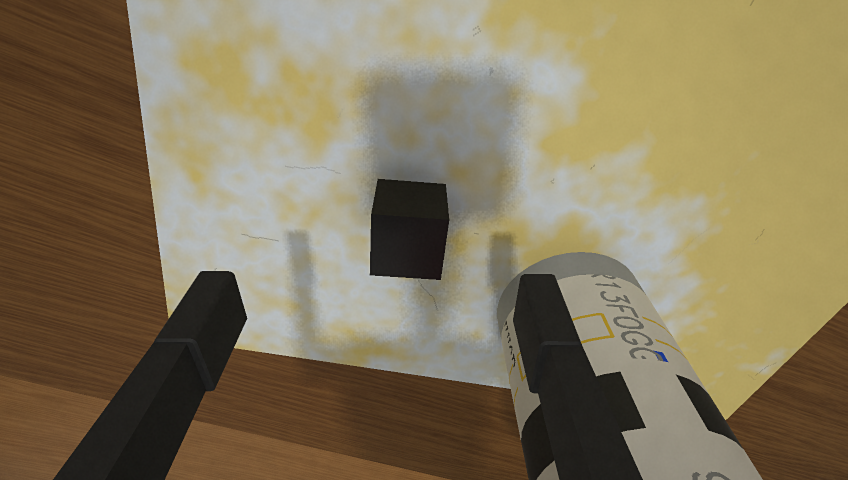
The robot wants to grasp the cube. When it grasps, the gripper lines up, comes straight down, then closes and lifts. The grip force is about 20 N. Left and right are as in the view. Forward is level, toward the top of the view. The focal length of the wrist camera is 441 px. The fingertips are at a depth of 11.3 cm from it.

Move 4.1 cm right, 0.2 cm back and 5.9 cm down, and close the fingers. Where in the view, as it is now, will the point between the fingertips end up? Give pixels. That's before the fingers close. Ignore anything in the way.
(504, 194)

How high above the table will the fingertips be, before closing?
0.6 cm

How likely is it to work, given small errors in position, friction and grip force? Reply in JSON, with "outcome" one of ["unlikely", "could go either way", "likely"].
{"outcome": "unlikely"}
